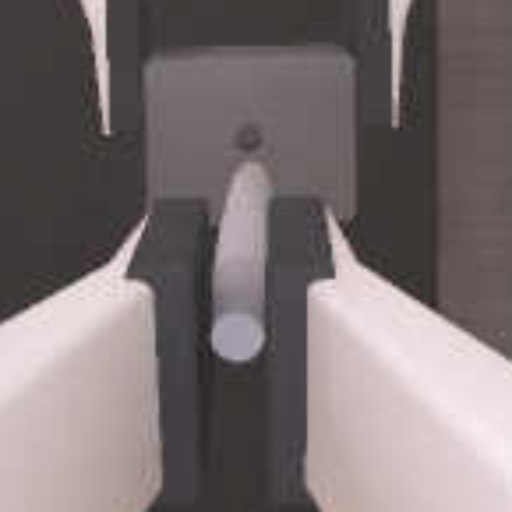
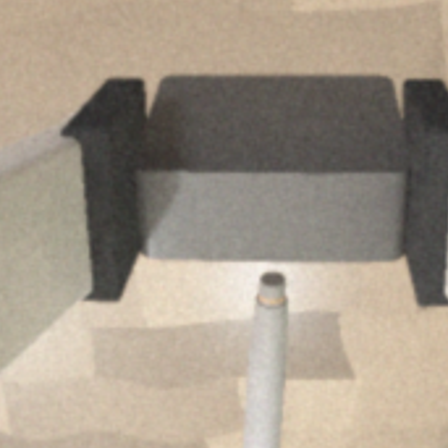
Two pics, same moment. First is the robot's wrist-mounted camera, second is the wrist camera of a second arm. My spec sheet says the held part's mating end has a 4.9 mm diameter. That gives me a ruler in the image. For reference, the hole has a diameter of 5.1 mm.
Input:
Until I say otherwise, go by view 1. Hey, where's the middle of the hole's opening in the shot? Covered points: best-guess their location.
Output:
(248, 138)
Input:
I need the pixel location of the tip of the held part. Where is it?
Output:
(252, 175)
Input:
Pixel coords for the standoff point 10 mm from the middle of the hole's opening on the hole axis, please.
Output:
(250, 149)
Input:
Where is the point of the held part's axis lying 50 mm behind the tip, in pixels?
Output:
(244, 264)
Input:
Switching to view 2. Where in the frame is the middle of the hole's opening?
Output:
(271, 207)
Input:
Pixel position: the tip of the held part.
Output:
(272, 278)
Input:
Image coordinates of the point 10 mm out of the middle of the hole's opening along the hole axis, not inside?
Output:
(271, 256)
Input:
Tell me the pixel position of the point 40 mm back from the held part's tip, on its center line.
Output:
(263, 426)
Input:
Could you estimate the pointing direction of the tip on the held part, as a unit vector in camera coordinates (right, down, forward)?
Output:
[0.05, -0.93, -0.35]
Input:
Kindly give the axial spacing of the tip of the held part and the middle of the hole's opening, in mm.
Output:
17 mm
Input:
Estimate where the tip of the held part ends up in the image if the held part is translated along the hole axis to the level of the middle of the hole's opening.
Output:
(271, 197)
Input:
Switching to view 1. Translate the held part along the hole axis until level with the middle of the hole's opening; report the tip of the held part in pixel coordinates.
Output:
(248, 153)
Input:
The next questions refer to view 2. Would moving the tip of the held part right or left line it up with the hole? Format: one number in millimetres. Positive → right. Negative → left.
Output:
0
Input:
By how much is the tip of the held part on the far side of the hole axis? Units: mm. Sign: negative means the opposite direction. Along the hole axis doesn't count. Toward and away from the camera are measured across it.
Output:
+3
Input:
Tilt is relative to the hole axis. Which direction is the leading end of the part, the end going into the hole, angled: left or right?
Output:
right
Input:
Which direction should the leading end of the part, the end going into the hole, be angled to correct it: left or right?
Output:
left
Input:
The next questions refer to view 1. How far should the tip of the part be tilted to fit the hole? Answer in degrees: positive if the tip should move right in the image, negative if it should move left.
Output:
-4°
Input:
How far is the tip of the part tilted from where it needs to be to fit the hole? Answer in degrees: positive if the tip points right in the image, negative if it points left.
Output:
+4°
